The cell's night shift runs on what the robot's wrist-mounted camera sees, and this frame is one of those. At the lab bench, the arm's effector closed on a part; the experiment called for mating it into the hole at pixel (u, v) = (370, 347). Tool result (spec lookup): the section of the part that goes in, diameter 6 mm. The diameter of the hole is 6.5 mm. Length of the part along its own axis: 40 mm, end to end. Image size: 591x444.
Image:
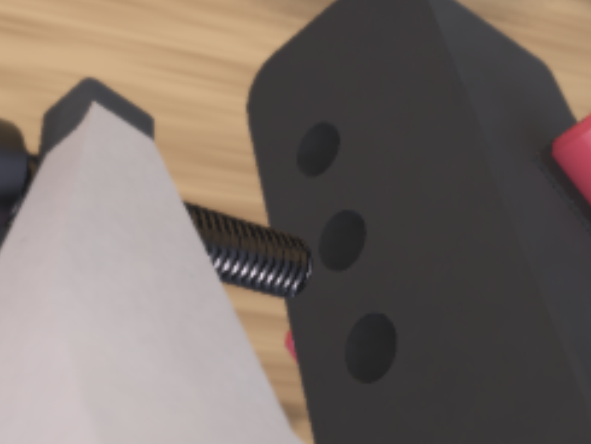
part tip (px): (289, 267)
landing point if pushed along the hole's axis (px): (354, 297)

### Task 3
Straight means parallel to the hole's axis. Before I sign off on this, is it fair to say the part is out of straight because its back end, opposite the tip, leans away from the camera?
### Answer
No
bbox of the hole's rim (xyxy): [344, 312, 397, 383]
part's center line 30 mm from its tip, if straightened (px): (35, 149)

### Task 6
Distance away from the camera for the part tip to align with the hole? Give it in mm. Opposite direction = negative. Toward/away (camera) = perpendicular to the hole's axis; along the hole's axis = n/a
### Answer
-4

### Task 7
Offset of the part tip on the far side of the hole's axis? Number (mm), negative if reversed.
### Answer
4
